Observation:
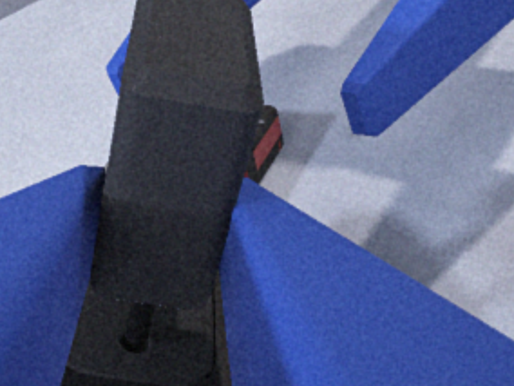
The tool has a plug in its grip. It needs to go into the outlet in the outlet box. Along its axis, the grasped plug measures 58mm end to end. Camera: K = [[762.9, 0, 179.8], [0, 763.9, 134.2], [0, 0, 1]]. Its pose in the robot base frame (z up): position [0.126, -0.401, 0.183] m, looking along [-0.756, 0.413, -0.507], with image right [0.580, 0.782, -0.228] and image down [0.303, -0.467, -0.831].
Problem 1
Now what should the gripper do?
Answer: It's lined up and straight, so push it straight in.
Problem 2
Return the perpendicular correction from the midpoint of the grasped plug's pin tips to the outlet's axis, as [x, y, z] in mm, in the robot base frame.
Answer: [-0.2, 0.0, 0.0]
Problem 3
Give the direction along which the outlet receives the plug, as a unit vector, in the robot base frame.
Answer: [-0.25, -0.32, -0.92]
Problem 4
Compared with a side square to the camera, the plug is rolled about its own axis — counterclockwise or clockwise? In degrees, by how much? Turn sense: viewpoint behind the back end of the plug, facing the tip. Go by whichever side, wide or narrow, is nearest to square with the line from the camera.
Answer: 5° counterclockwise
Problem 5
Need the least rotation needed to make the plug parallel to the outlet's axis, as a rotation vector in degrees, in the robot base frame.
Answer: [0, 0, 0]
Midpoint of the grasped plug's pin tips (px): [139, 299]
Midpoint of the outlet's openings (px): [138, 303]
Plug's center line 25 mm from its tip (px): [161, 196]
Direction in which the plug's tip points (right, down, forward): [-0.18, 0.83, 0.52]
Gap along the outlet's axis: 1.2 mm
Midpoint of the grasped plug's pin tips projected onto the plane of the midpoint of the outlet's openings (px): [139, 303]
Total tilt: 0°
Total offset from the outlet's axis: 0.2 mm
